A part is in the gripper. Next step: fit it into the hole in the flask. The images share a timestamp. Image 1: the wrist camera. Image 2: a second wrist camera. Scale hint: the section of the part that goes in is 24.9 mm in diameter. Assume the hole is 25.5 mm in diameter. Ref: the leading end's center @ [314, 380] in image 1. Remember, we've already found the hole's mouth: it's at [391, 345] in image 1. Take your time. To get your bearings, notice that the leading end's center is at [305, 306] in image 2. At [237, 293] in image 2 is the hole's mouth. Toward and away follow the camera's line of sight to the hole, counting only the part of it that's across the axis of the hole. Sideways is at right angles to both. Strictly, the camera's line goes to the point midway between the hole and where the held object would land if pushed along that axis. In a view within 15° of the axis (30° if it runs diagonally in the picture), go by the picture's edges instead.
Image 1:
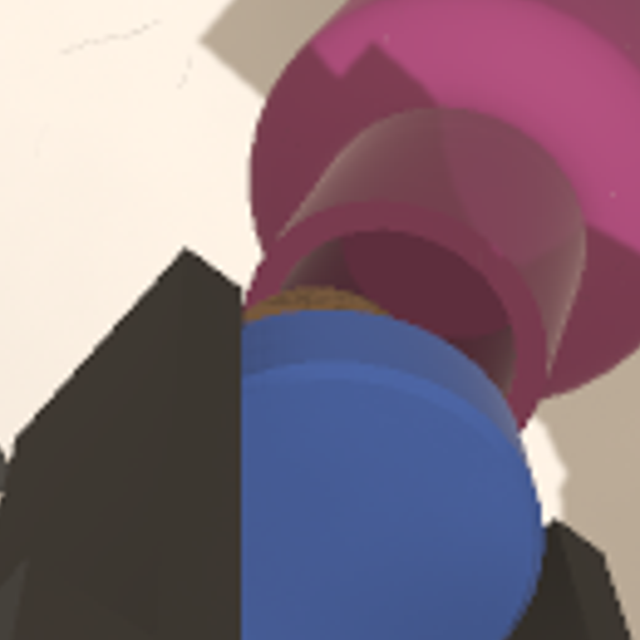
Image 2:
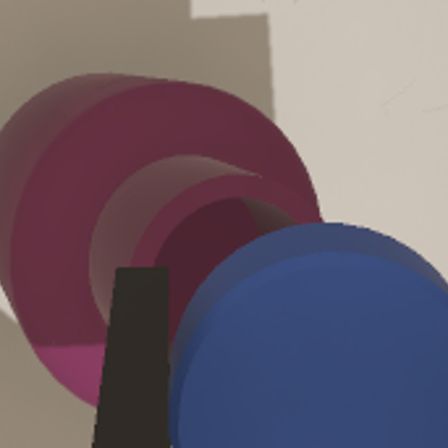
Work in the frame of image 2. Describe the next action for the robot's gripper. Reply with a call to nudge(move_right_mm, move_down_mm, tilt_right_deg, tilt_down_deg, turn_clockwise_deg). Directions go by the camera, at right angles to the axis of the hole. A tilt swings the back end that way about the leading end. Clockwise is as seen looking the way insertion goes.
nudge(-4.9, 1.0, 14, -11, 0)
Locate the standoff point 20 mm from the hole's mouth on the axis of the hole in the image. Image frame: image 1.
[340, 441]
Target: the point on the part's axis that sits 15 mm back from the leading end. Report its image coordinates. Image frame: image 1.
[320, 465]
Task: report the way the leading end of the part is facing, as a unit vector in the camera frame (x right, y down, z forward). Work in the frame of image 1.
[0.00, -0.43, 0.91]
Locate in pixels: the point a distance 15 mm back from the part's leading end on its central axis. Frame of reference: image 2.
[320, 361]
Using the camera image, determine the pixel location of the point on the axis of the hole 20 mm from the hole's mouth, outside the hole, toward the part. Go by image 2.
[285, 327]
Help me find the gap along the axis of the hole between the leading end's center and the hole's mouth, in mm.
13.9
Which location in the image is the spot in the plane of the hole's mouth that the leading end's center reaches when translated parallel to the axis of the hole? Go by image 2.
[270, 284]
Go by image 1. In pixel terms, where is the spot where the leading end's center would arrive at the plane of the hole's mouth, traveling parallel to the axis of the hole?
[351, 317]
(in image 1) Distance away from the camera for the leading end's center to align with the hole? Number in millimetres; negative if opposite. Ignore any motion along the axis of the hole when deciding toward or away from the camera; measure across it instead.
0.6
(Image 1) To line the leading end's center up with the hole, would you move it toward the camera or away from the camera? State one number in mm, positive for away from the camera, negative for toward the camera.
0.6
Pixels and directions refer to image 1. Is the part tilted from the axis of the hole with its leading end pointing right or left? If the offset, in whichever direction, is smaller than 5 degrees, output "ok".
left
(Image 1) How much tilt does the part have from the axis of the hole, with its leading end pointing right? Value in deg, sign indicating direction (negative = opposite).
-17
